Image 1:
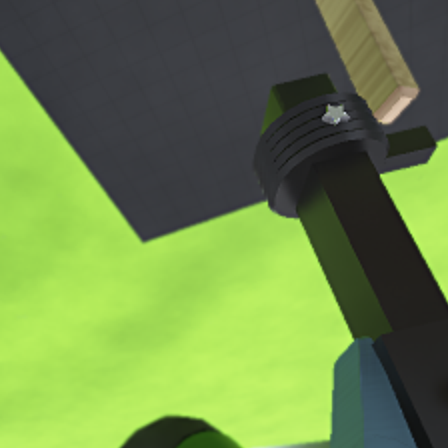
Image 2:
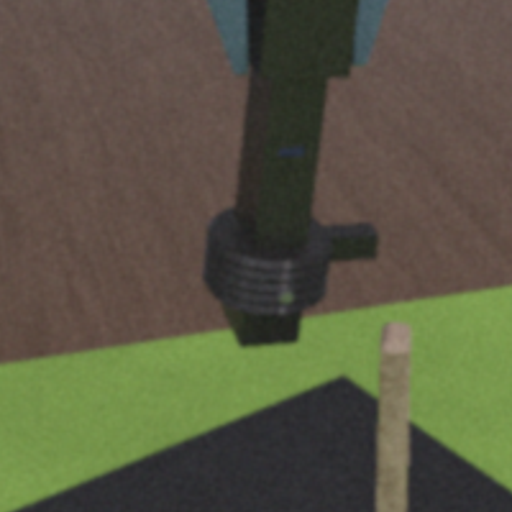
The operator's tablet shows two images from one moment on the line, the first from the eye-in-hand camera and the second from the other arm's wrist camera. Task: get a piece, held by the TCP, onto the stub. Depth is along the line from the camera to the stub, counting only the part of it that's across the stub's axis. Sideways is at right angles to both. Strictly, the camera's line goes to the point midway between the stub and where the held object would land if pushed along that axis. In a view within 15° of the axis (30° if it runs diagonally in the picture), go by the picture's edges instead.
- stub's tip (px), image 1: [396, 110]
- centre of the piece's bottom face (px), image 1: [291, 106]
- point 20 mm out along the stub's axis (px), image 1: [434, 187]
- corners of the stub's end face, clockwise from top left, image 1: [401, 94], [417, 96], [391, 124], [376, 122]
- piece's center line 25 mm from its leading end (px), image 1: [343, 212]
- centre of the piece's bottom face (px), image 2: [259, 324]
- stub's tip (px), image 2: [396, 332]
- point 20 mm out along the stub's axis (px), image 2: [398, 230]
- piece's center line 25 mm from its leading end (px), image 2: [274, 196]
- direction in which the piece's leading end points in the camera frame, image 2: [-0.16, 0.94, 0.30]
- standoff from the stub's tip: 2 mm
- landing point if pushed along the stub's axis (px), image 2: [259, 333]
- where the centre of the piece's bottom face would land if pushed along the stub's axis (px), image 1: [289, 99]
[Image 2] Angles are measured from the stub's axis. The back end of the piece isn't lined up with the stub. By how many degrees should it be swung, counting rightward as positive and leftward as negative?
-6°
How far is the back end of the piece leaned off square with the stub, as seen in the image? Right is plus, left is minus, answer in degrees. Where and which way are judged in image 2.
6°
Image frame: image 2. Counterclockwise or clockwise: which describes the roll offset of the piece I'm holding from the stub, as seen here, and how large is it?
Counterclockwise, 21°.
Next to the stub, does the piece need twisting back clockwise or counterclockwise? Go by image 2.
clockwise
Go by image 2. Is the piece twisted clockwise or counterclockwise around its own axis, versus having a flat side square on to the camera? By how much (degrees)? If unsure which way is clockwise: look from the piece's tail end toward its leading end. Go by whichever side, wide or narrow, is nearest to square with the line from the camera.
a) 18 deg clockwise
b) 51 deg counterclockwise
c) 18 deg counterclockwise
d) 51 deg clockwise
c
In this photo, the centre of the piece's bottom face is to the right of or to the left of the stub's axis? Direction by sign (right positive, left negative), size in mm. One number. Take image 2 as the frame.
-24
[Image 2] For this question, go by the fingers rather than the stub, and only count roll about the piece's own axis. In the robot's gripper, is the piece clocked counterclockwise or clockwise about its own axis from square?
counterclockwise
